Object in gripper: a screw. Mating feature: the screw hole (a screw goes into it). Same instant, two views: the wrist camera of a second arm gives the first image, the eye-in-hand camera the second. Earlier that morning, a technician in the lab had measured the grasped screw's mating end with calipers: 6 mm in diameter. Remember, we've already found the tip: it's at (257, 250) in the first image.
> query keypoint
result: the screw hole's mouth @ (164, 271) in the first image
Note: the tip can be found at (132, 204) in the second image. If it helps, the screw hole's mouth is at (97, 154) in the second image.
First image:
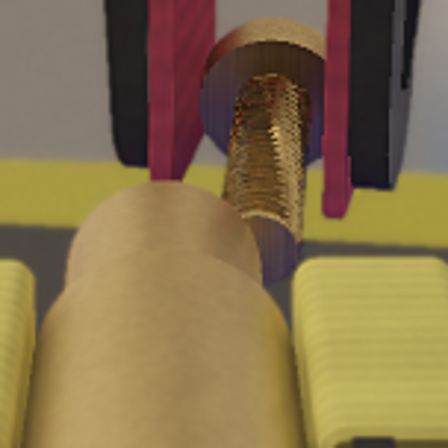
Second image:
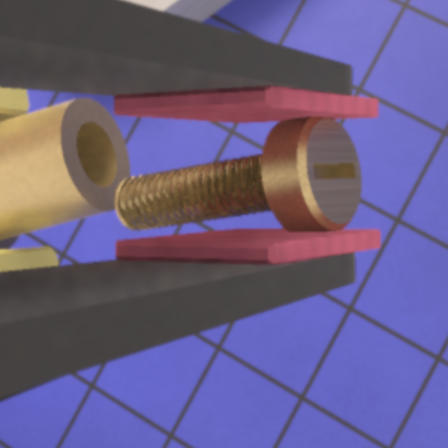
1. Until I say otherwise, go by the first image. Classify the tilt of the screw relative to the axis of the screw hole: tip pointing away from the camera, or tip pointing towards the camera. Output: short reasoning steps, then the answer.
Tip at (257, 250)
20 mm back along its center line: (272, 112)
If it were straight, that would be at (247, 152)
The difference has a component of 40.0 px towards the camera
At about 12.43 px/mm, that's 40.0 / 12.43 = 3.2 mm
Its tail end leans asin(3.2 / 20) = 9° that way, so its tip points away from the camera
Answer: Away
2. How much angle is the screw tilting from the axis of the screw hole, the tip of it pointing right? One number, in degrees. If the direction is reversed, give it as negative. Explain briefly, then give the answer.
Tip at (257, 250)
20 mm back along its center line: (272, 112)
If it were straight, that would be at (247, 152)
The difference has a component of 26.9 px right
At about 13.13 px/mm, that's 26.9 / 13.13 = 2.0 mm
Its tail end leans asin(2.0 / 20) = 6° that way, so its tip points left
Answer: -6
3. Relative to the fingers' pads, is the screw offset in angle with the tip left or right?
Right
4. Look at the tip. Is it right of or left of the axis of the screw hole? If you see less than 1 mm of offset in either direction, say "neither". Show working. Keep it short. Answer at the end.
Tip at (257, 250), screw hole at (164, 271)
Gap along the axis ≈ 3.2 mm
Pushed straight in, it lands at (259, 268)
Its miss has a component of 95.3 px right
Scale that way ≈ 15.03 px/mm
Offset = 95.3 / 15.03 = 6.3 mm
Answer: Right
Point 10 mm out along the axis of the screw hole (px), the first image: (164, 217)
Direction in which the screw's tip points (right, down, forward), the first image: [-0.04, 0.43, -0.90]
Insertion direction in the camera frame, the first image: [0.05, 0.27, -0.96]
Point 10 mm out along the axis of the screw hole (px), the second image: (176, 131)
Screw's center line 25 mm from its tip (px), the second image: (331, 171)
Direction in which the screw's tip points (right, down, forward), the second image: [-0.86, 0.15, 0.49]
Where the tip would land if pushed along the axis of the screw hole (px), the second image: (107, 210)
